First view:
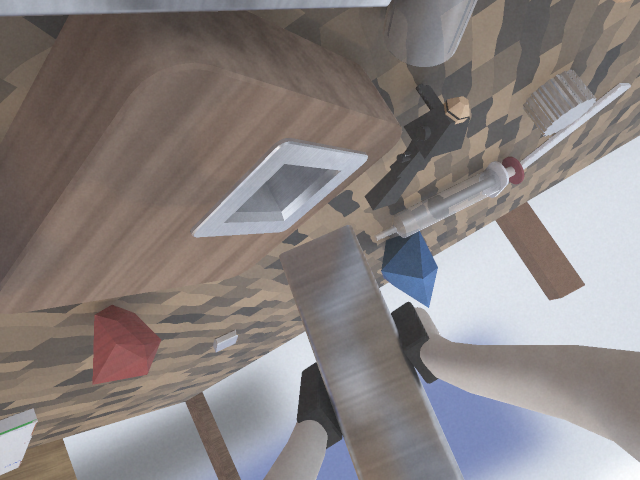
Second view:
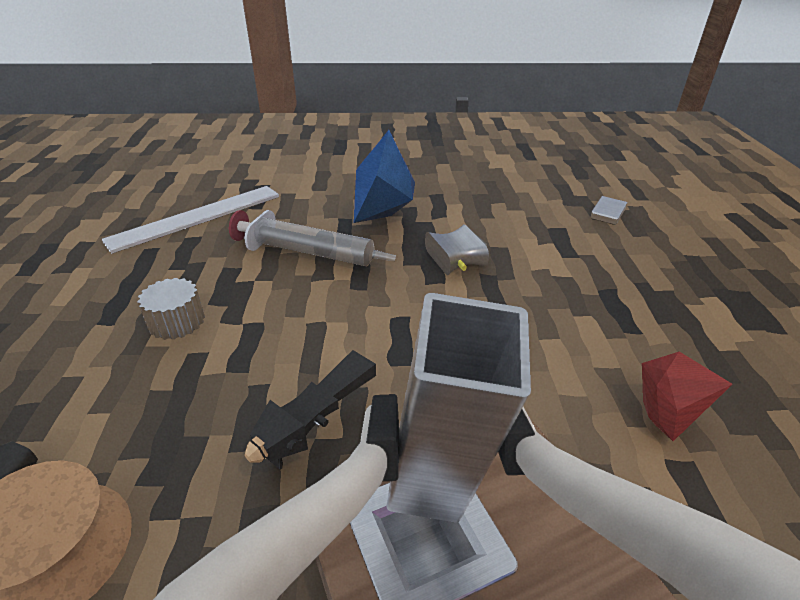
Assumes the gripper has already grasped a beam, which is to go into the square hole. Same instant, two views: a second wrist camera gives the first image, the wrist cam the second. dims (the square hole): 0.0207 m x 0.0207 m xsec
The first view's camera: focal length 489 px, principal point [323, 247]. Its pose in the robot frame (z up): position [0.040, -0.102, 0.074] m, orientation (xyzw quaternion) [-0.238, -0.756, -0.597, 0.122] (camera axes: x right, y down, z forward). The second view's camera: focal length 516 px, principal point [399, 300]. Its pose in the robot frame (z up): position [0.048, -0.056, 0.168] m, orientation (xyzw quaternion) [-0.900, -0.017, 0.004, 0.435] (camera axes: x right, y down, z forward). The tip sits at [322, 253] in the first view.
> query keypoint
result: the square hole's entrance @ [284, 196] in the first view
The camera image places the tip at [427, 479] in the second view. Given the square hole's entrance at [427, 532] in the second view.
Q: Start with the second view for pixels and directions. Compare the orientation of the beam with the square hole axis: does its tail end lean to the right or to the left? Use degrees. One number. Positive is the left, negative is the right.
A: -6

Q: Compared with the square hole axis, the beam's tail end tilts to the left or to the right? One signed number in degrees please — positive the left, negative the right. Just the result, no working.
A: -6

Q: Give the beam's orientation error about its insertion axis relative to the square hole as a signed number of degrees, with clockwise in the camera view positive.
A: 31°

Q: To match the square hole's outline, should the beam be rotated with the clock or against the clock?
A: against

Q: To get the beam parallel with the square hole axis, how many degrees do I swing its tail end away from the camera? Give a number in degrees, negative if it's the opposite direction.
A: 10

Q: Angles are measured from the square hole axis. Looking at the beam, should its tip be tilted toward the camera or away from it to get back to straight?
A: toward

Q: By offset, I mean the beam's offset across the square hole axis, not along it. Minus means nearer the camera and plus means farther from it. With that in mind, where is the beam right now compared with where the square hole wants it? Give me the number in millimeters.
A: +5.7 mm

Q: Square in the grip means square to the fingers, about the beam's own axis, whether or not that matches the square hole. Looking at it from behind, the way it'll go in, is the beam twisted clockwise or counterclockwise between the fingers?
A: clockwise

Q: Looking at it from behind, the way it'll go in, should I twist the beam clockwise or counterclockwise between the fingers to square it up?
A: counterclockwise

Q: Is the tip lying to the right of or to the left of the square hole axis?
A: left

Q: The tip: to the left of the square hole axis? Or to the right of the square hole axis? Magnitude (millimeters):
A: 1.2 mm left
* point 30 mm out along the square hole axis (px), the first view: [338, 294]
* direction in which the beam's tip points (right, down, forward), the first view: [-0.34, -0.84, 0.42]
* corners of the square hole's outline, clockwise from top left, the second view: [380, 514], [442, 489], [477, 550], [409, 582]
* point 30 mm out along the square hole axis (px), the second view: [432, 471]
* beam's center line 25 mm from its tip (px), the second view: [441, 439]
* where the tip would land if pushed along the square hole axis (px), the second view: [424, 513]
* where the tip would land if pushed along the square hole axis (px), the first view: [292, 200]

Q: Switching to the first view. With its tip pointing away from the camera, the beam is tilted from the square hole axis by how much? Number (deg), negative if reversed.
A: 10

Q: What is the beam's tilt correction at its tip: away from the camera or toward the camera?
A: The tip needs 10° toward the camera.

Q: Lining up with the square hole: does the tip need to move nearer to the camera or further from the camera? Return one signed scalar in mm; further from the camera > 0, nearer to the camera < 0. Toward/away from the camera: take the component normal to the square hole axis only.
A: -5.6

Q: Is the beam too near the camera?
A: No
